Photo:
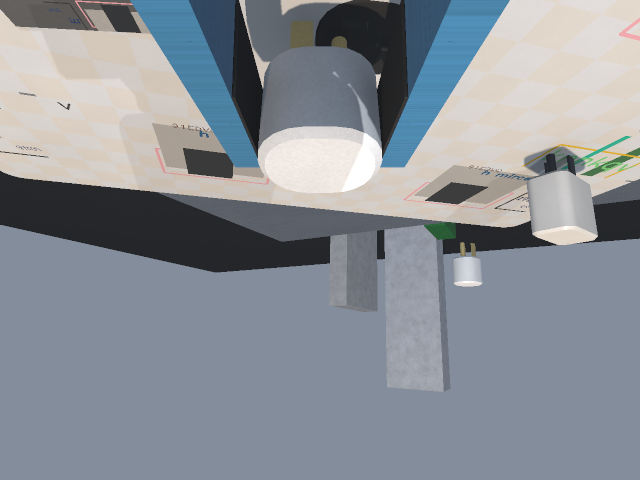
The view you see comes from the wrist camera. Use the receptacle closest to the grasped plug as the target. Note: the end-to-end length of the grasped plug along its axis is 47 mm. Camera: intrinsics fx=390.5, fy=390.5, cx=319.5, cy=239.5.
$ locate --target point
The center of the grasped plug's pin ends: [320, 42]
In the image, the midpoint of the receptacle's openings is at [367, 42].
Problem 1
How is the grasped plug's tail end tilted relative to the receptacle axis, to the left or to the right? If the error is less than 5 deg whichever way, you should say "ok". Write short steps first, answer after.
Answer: Leading end at [320, 42]
30 mm back along its center line: [320, 117]
If it were straight, that would be at [317, 130]
The difference has a component of 3.7 px to the right
At about 3.56 px/mm, that's 3.7 / 3.56 = 1.0 mm
Its tail end leans asin(1.0 / 30) = 2° that way, so its leading end points to the left
Final answer: ok
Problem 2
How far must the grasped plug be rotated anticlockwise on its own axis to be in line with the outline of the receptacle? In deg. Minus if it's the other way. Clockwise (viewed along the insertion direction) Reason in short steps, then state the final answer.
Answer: Across its leading end, its midline runs from [293, 42] to [346, 42]
Matched to the receptacle, that would run from [293, 39] to [346, 44]
So it's rolled about 6° anticlockwise
Final answer: -6
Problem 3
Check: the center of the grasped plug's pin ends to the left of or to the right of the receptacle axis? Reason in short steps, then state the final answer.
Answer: Leading end at [320, 42], receptacle at [367, 42]
Gap along the axis ≈ 1.4 mm
Pushed straight in, it lands at [320, 38]
Its miss has a component of 47.8 px to the left
Scale that way ≈ 3.25 px/mm
Offset = 47.8 / 3.25 = 14.7 mm
Final answer: left
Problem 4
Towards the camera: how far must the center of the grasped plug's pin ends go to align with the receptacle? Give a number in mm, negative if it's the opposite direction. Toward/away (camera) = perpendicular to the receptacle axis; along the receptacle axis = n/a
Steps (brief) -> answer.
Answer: Leading end at [320, 42], receptacle at [367, 42]
Gap along the axis ≈ 1.4 mm
Pushed straight in, it lands at [320, 38]
Its miss has a component of 4.7 px nearer to the camera
Scale that way ≈ 2.41 px/mm
Offset = 4.7 / 2.41 = 2.0 mm
Final answer: -2.0
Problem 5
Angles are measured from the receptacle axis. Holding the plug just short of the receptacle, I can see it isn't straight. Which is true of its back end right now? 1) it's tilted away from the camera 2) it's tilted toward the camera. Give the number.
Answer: 2
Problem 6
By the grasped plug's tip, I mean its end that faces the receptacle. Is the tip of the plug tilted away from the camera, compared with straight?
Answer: Yes
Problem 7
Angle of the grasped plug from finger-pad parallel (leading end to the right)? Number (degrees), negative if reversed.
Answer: 0
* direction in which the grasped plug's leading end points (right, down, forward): [0.00, -0.90, 0.43]
